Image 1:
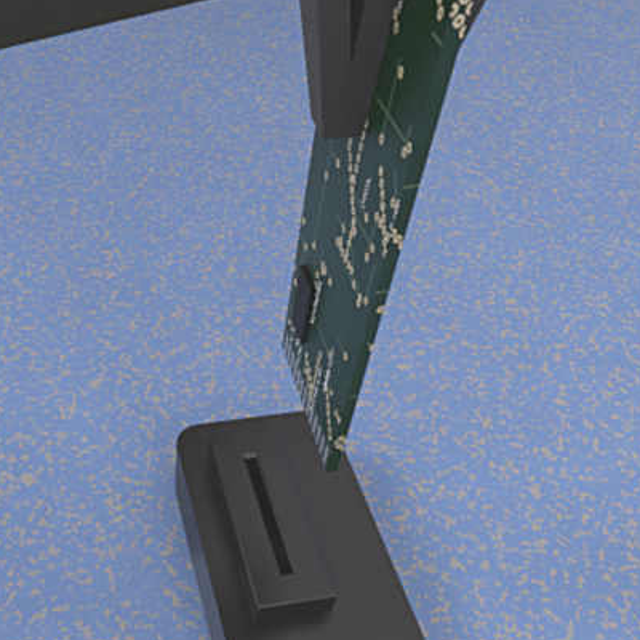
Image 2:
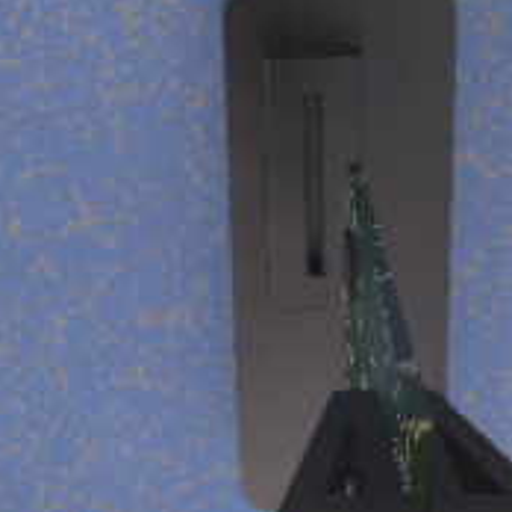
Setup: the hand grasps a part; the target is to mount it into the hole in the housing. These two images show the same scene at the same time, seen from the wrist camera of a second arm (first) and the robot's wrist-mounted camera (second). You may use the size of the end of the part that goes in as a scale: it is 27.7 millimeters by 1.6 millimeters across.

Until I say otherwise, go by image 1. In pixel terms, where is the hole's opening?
[268, 510]
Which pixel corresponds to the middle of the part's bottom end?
[307, 405]
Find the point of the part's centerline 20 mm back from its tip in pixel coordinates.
[329, 299]
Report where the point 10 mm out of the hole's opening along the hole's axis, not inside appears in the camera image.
[275, 477]
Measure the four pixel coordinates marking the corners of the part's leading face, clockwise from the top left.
[281, 346], [291, 345], [336, 472], [326, 473]
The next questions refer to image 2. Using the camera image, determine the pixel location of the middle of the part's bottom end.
[350, 263]
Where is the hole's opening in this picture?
[315, 187]
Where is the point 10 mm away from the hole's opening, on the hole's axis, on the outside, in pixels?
[321, 208]
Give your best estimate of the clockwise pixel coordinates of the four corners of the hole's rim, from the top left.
[307, 97], [321, 96], [323, 272], [310, 273]
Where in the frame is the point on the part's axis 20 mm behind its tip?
[363, 327]
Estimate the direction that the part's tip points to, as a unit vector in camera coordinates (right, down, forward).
[-0.03, -0.36, 0.93]
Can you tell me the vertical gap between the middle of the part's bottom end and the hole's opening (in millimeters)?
29.0
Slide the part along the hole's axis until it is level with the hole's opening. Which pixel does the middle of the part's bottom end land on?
[329, 194]
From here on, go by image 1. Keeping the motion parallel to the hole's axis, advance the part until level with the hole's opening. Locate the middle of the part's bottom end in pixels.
[280, 513]
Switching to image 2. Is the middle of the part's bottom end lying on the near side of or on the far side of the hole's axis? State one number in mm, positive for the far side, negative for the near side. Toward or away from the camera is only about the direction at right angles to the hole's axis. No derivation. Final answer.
1.7
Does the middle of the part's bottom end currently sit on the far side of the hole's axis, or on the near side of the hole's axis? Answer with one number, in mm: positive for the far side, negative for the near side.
1.7
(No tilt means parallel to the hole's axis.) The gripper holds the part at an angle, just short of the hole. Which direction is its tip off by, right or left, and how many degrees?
Right, 2 degrees
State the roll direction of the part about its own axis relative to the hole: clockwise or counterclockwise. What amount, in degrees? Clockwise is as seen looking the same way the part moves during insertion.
2° clockwise
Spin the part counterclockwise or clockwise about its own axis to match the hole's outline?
Counterclockwise
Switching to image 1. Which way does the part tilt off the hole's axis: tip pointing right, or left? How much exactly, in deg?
1° right
